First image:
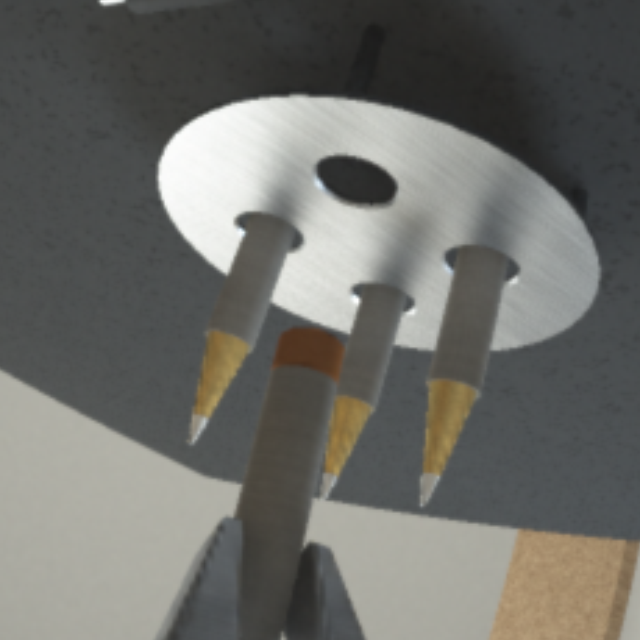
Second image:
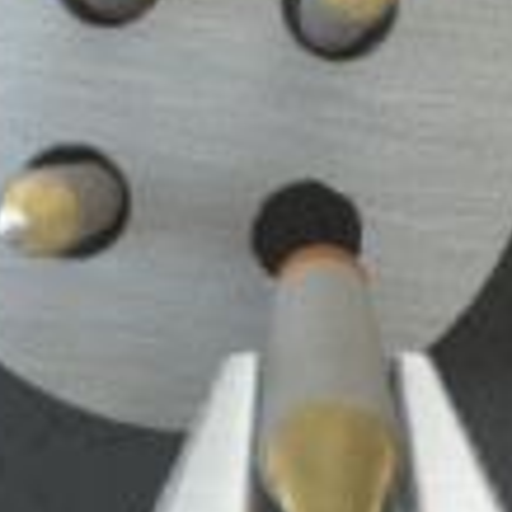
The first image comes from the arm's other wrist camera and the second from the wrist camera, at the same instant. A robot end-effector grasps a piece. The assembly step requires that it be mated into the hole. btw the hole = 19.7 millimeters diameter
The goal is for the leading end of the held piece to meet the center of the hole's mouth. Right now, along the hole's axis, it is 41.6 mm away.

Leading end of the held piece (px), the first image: [312, 340]
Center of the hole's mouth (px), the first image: [355, 183]
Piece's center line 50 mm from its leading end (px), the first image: [255, 584]
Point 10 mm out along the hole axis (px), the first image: [344, 218]
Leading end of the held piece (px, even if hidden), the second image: [321, 290]
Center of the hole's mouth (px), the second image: [307, 237]
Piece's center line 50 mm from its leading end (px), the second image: [327, 411]
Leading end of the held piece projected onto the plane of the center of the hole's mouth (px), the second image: [306, 261]
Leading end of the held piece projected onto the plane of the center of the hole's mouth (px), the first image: [364, 176]

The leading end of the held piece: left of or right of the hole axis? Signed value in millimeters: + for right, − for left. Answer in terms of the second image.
0

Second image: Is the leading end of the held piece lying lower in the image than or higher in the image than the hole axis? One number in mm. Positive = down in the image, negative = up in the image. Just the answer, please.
4

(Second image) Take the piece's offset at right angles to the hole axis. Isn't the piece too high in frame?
No

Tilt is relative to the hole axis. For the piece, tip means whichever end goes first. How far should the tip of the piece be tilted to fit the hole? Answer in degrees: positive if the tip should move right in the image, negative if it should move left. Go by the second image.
-3°

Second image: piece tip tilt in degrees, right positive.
3

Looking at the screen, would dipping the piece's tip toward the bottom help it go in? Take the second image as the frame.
Yes

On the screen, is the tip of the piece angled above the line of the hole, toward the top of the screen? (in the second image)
Yes
